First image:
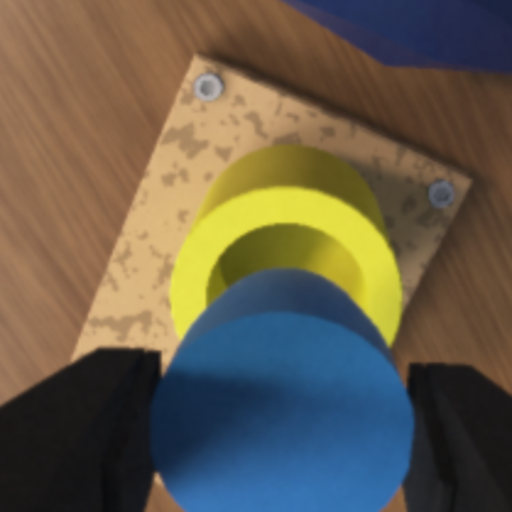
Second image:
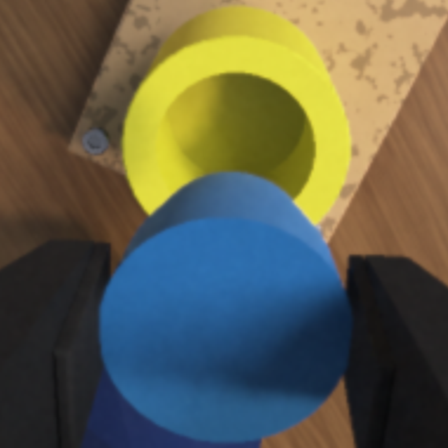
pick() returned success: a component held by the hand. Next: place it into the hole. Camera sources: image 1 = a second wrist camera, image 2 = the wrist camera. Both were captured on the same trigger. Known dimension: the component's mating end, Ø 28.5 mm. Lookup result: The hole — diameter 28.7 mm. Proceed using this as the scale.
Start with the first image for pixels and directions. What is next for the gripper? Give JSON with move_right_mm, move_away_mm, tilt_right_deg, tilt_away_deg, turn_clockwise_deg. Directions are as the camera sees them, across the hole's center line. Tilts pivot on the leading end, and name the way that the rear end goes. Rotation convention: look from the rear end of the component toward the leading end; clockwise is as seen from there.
{"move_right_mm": -0.2, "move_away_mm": 5.0, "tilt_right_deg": 0, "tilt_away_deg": 0, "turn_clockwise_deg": 0}
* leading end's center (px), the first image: (285, 347)
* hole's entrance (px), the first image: (286, 301)
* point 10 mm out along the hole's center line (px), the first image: (285, 321)
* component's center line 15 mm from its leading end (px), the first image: (283, 392)
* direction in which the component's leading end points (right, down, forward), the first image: [0.05, -0.44, 0.89]
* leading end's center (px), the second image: (229, 248)
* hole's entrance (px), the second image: (235, 150)
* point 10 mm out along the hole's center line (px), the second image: (235, 166)
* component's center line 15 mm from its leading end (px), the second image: (227, 292)
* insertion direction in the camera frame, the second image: [0.05, -0.44, 0.89]
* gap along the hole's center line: 33.7 mm
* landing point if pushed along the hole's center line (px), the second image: (233, 176)
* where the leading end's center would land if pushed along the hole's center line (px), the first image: (289, 274)
